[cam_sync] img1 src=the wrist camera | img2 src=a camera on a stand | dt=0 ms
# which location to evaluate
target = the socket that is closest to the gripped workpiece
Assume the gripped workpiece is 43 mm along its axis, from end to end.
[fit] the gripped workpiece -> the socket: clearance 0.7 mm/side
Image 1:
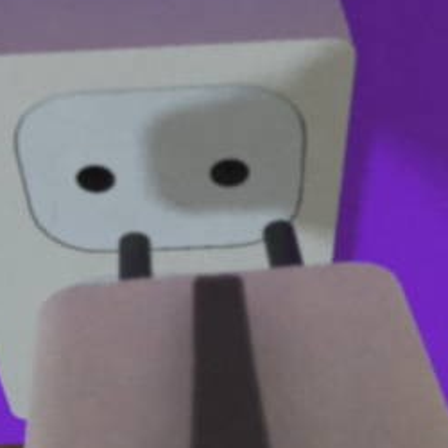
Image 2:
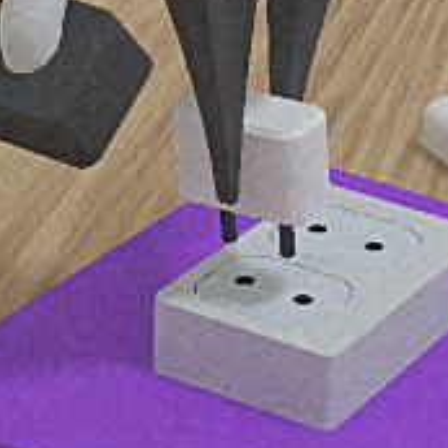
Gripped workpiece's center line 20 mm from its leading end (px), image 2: (254, 183)
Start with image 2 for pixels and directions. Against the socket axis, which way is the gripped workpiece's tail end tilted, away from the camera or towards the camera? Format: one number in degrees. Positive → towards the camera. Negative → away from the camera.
3
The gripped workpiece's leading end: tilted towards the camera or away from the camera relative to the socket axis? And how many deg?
Away, 3 degrees
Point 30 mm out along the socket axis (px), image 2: (277, 191)
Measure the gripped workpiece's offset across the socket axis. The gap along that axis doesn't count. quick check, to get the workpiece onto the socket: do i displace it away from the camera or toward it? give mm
toward the camera, 3.5 mm
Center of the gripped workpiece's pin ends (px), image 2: (258, 247)
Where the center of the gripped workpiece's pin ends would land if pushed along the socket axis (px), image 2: (257, 283)
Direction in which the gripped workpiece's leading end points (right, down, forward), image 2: [0.01, 0.93, 0.38]
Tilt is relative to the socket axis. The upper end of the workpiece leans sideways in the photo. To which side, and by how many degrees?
Left, 6°
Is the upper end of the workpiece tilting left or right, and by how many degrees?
Left, 6 degrees
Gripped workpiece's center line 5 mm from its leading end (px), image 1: (209, 262)
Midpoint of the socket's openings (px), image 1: (162, 176)
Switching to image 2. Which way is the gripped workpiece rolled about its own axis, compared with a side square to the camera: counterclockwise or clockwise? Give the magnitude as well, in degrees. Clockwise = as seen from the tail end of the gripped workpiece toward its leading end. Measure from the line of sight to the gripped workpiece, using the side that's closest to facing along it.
Clockwise, 36 degrees
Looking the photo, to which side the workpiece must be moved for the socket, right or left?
Right
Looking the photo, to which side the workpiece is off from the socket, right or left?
Left
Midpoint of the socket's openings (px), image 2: (273, 290)
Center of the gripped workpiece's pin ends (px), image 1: (206, 235)
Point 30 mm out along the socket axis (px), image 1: (162, 359)
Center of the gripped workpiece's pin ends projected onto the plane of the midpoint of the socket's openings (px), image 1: (202, 177)
